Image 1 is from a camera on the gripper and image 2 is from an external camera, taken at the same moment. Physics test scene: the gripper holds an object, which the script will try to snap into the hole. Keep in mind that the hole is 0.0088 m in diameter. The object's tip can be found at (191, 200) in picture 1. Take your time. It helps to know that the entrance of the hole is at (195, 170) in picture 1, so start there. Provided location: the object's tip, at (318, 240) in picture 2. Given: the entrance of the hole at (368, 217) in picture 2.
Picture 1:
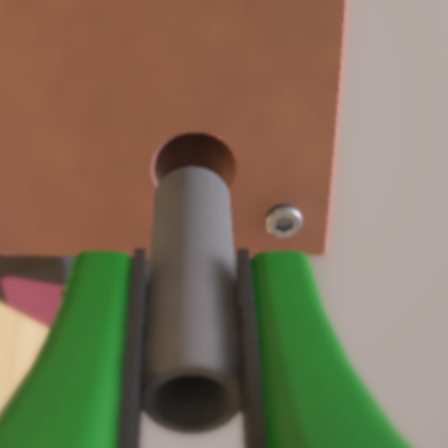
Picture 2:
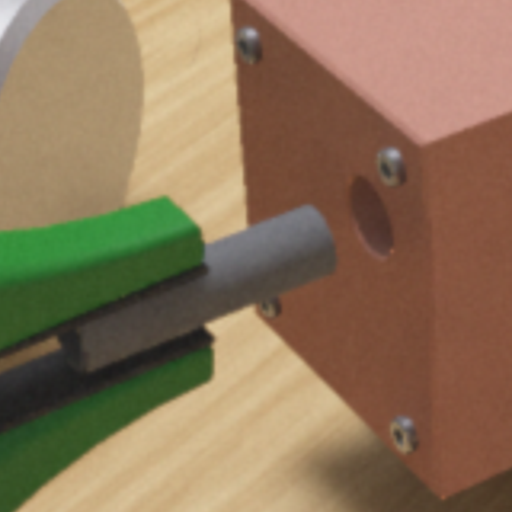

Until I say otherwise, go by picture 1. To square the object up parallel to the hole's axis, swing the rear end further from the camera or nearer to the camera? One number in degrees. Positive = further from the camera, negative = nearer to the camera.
0.0
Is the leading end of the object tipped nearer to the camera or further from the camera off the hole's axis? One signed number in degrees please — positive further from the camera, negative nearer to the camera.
0.0
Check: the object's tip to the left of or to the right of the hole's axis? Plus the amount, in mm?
Left, 0.4 mm
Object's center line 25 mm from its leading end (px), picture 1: (191, 371)
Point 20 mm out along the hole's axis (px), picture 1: (196, 283)
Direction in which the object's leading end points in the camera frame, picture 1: [0.00, -0.43, 0.90]
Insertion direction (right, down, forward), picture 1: [-0.01, -0.43, 0.91]
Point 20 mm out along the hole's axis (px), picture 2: (198, 283)
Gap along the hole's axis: 6.1 mm
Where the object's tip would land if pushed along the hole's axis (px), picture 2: (368, 220)
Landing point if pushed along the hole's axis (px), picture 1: (191, 170)
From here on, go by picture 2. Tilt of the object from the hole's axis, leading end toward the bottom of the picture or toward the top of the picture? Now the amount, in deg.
0.0°
